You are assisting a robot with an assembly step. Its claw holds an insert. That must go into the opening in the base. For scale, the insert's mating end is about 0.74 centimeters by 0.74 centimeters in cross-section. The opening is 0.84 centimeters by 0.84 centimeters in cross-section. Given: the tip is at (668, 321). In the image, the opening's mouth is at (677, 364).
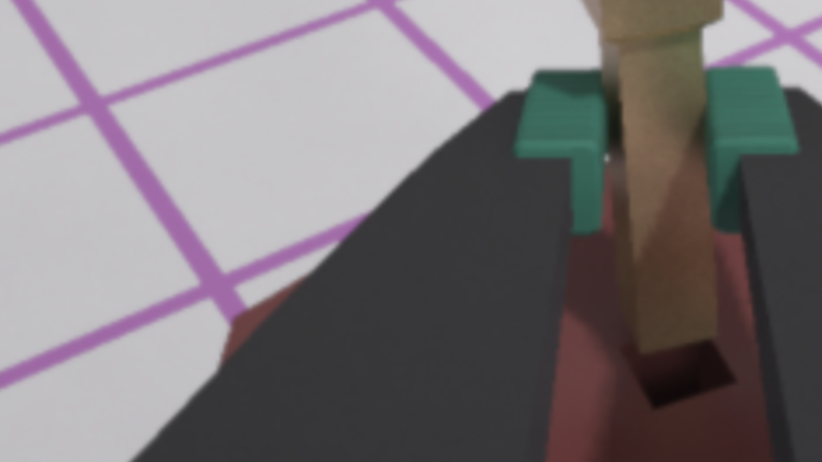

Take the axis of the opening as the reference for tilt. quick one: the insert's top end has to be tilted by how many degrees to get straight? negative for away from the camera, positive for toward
+7°
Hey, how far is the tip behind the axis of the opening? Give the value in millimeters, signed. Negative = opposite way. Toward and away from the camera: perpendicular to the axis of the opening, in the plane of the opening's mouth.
+3.4
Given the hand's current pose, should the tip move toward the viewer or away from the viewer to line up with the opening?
toward
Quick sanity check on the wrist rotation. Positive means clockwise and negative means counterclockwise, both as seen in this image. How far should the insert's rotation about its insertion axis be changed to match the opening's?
-6°
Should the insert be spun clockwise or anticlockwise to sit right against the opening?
anticlockwise
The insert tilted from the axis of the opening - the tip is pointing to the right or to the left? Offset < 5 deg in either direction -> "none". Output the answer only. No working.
none
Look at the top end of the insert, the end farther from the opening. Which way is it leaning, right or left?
Left
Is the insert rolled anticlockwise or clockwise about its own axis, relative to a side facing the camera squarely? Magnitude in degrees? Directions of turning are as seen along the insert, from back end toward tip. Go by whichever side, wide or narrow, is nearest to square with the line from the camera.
anticlockwise, 14 deg
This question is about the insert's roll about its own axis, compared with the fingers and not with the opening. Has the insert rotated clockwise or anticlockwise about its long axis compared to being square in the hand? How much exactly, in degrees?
anticlockwise, 16 deg
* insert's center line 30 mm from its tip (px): (649, 34)
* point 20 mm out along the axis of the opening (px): (677, 195)
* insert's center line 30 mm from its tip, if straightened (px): (666, 56)
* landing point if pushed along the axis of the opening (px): (668, 337)
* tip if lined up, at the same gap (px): (677, 348)
